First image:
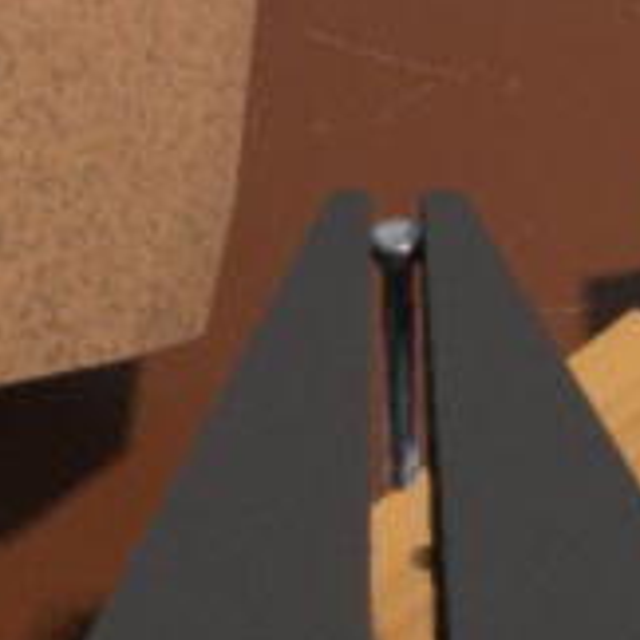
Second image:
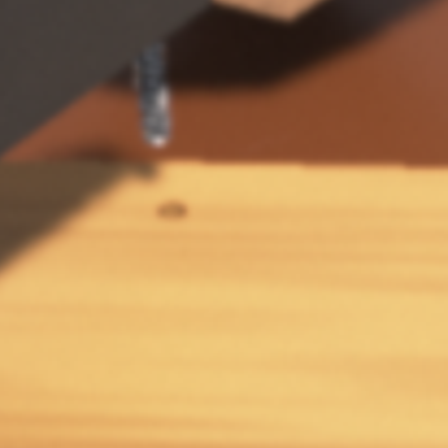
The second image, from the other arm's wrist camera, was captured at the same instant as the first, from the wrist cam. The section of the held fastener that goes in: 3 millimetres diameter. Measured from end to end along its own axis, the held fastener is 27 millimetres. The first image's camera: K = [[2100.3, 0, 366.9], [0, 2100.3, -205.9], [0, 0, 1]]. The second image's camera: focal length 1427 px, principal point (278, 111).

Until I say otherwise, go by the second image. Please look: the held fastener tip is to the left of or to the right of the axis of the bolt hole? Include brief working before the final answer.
Leading end at (156, 137), bolt hole at (172, 210)
Gap along the axis ≈ 8.4 mm
Pushed straight in, it lands at (160, 199)
Its miss has a component of 11.2 px left
Scale that way ≈ 9.19 px/mm
Offset = 11.2 / 9.19 = 1.2 mm
=> Left

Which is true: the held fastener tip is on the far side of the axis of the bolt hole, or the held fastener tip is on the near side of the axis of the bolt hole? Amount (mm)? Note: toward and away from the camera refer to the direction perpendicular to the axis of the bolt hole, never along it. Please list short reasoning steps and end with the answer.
The second image: leading end at (156, 137), bolt hole at (172, 210)
The first image: leading end at (400, 481), bolt hole at (427, 557)
Let g be the gap along the axis, d the offset away from the second image's camera, and s the offset to the right in the second image
s ≈ -1.2 mm
In the second image it looks 7.9 mm out along the axis: 0.78 g + 0.62 d = 7.9
In the first image it looks -2.4 mm across the axis (right is positive): -0.85 d + 0.53 s = -2.4
Solving: g = 8.5 mm, d = 2.1 mm
=> Far side, 2.1 mm
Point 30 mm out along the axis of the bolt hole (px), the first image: (428, 279)
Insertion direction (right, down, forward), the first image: [0.00, 0.94, 0.34]
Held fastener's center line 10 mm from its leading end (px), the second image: (149, 58)
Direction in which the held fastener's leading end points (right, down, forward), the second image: [0.03, 0.82, 0.57]
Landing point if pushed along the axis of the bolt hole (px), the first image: (400, 556)
